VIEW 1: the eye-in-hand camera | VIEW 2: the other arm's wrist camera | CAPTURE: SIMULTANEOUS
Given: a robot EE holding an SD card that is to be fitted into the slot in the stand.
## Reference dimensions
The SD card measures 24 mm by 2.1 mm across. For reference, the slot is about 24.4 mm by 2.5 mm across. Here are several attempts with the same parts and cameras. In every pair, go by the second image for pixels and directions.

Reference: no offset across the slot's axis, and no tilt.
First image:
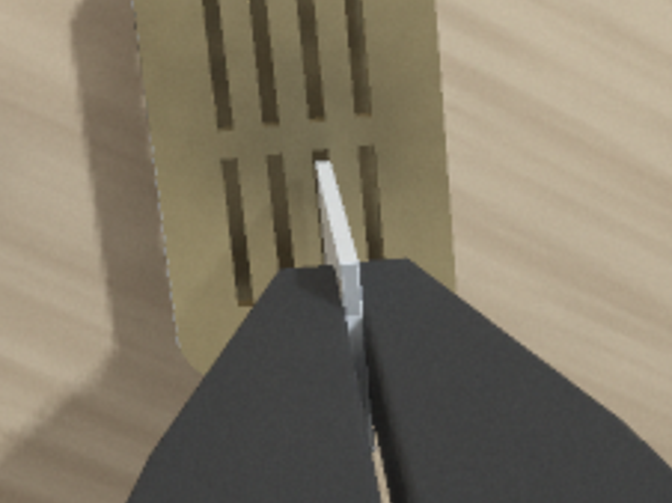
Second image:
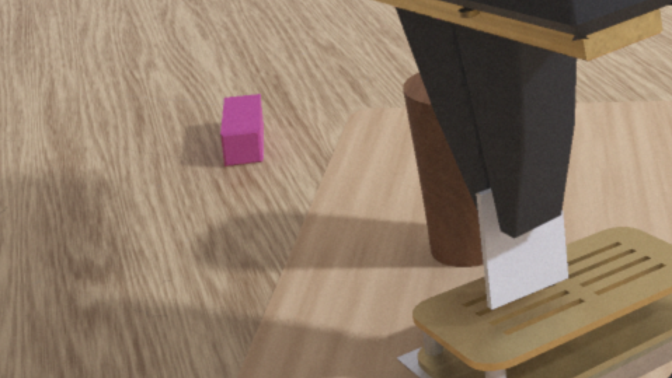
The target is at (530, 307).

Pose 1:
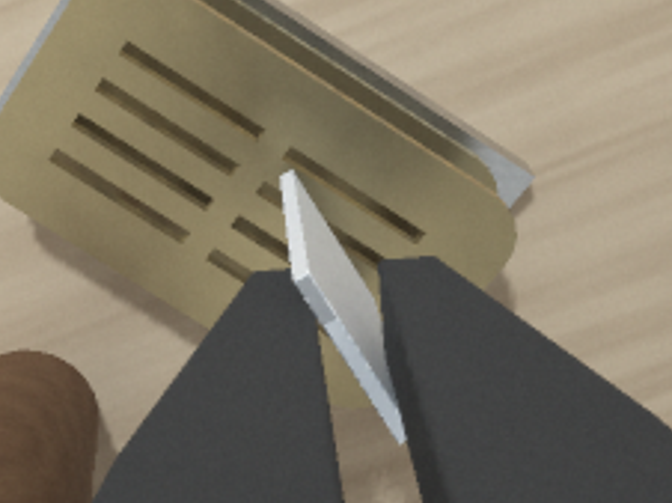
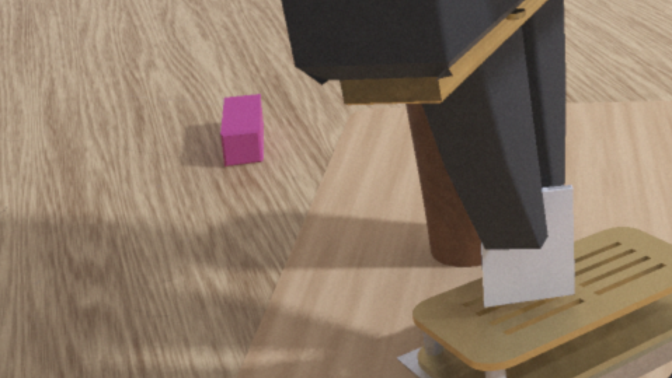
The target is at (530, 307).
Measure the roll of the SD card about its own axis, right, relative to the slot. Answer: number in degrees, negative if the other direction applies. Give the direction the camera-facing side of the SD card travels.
-25
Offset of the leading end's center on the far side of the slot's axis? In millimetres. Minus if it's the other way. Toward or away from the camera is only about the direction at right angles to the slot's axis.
0.0
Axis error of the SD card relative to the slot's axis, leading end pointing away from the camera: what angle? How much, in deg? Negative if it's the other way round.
5
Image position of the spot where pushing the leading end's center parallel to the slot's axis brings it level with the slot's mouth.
(530, 307)

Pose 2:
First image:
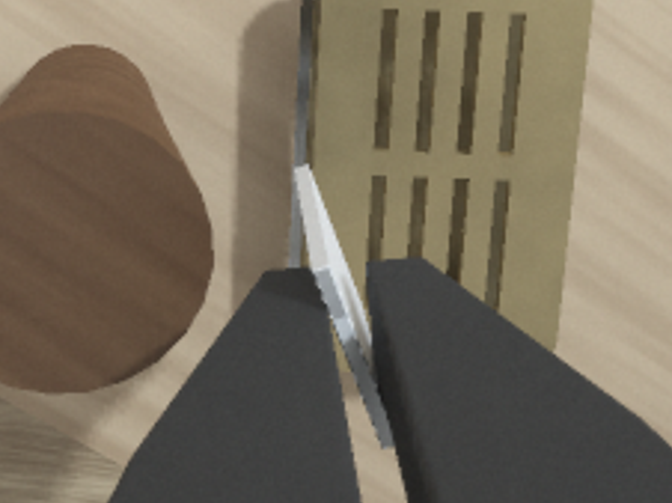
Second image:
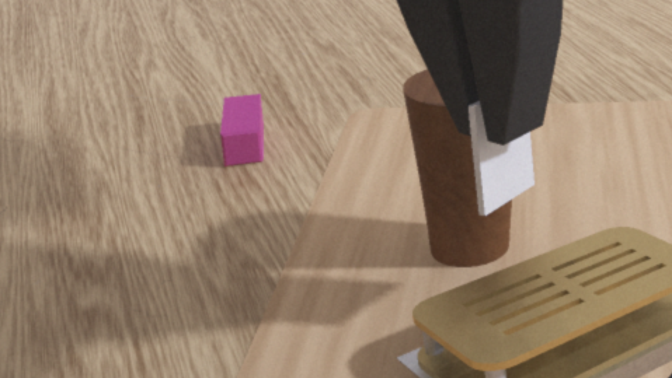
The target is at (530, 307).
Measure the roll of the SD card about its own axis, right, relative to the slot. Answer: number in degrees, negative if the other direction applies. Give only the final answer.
23
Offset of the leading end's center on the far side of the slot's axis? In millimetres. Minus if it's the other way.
26.2
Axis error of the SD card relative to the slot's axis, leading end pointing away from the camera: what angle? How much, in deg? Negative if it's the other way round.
0
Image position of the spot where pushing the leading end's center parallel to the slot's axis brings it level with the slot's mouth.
(513, 266)

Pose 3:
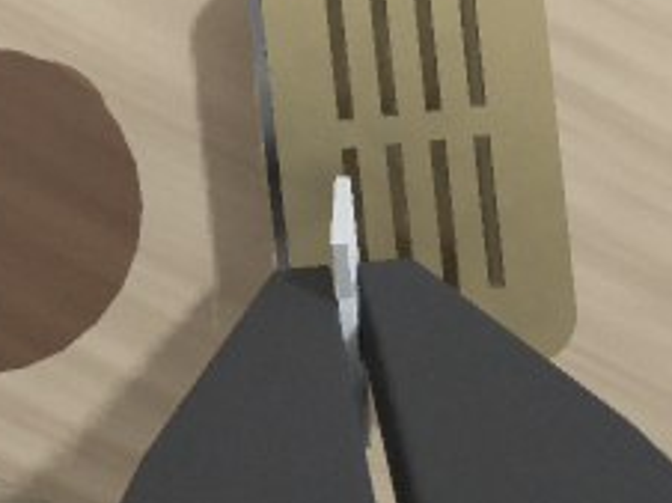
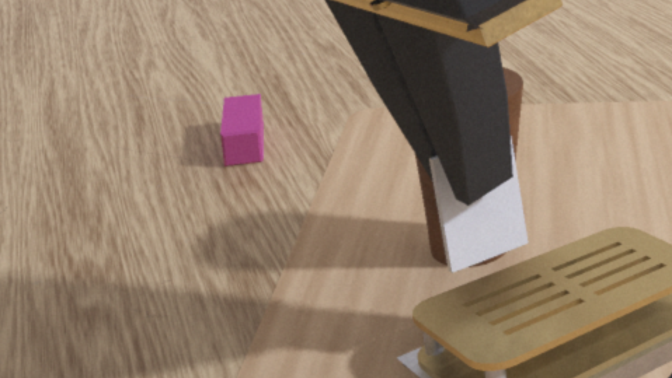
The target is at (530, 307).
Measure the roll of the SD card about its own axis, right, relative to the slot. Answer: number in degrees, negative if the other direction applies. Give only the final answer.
0
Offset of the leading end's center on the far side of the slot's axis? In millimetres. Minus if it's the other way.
13.1
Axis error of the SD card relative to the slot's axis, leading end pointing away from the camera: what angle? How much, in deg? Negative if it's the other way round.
-5
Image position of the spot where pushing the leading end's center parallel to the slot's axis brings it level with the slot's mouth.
(492, 290)
